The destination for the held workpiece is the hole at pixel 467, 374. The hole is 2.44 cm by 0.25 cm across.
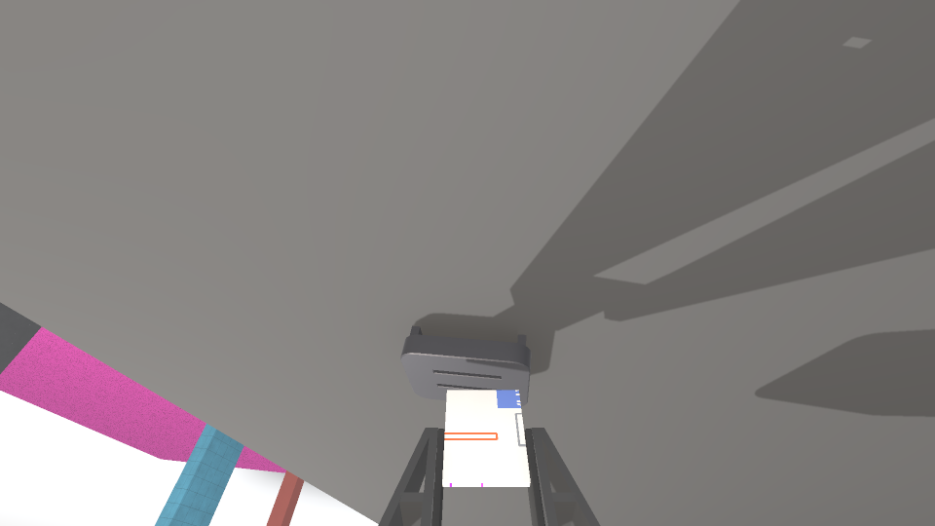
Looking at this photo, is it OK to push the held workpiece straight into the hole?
Not yet. Tilt the held workpiece's rear end 6.5° left and 18.3° away from the camera, pivoting on its leading end. Twist it 3.0° counterclockwise, as seen from its rear end. Shift the held workpiece 6.1 mm left and 5.7 mm away from the camera. Then guide it straight in.
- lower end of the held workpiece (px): (482, 391)
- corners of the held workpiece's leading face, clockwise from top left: (446, 389), (518, 389), (518, 394), (447, 394)
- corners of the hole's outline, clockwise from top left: (433, 370), (501, 376), (501, 379), (434, 373)
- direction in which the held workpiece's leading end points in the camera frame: [0.00, -0.54, 0.84]
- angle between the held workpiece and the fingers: 0.0°
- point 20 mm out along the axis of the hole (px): (459, 431)
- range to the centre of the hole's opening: 15.9 cm
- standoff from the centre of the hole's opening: 7.8 mm
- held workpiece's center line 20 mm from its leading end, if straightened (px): (475, 454)
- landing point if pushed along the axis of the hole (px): (485, 370)
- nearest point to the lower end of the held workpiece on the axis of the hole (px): (464, 395)
